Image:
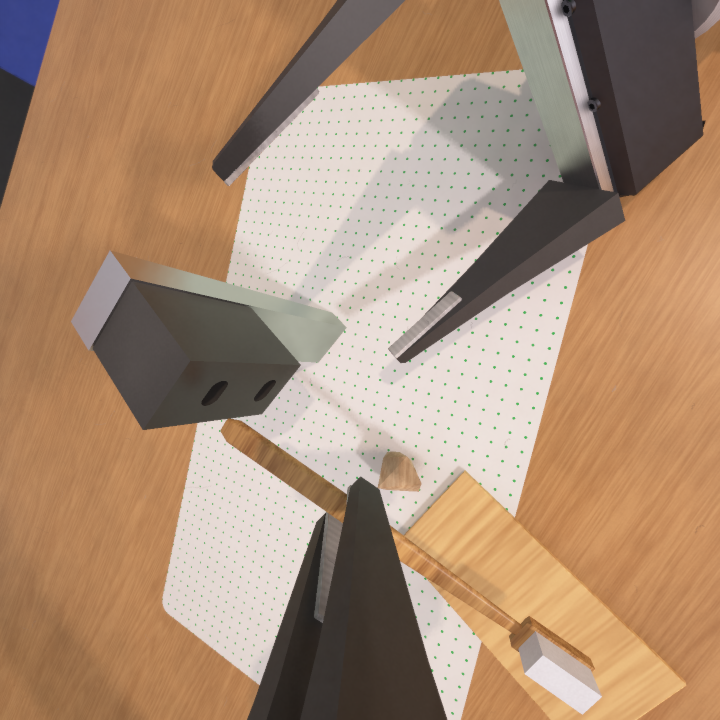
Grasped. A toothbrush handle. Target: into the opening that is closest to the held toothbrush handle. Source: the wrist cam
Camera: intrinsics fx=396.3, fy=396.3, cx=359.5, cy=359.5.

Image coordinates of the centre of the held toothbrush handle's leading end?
(224, 424)
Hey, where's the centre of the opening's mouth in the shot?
(214, 393)
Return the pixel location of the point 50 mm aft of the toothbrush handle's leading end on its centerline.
(341, 506)
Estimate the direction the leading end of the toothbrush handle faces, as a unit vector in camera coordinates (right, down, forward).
[-0.83, -0.56, 0.05]
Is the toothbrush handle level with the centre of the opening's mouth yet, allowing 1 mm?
no
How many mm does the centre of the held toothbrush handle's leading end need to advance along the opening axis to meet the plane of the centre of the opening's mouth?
10.7 mm
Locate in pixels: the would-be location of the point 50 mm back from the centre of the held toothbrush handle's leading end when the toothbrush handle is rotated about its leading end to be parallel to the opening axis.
(310, 544)
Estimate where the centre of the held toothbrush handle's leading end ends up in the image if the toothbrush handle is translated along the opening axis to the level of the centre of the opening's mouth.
(208, 402)
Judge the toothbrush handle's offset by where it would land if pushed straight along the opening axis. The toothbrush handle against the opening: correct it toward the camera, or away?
toward the camera
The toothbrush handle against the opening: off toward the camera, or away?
away
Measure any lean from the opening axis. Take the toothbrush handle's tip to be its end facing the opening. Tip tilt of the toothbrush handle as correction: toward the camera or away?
As correction, the tip should be tilted 12° away from the camera.
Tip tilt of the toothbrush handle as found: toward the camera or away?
As found, the tip is tilted 12° toward the camera.
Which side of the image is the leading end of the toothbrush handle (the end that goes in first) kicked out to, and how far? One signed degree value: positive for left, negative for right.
18°
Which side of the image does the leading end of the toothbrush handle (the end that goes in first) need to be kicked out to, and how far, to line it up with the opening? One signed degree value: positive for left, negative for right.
-18°
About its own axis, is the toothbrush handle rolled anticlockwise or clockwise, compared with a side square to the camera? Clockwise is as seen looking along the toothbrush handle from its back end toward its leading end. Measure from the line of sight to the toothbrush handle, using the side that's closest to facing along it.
anticlockwise
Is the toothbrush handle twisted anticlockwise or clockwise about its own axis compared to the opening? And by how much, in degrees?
clockwise, 1°
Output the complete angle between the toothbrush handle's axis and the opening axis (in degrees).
21°
